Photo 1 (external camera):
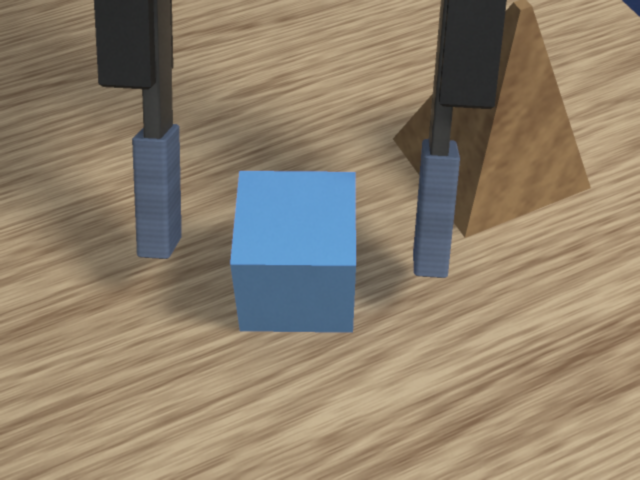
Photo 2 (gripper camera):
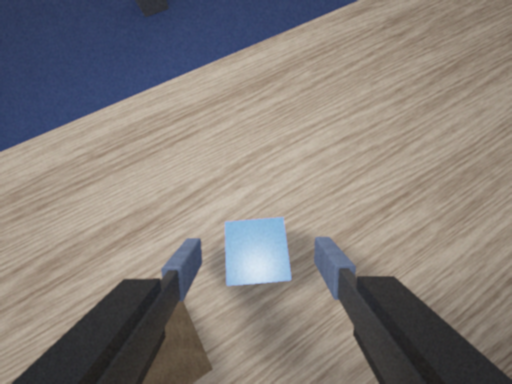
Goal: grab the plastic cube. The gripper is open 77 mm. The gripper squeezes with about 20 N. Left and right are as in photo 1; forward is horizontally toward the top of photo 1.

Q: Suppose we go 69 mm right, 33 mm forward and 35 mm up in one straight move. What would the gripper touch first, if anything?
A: The plastic cube
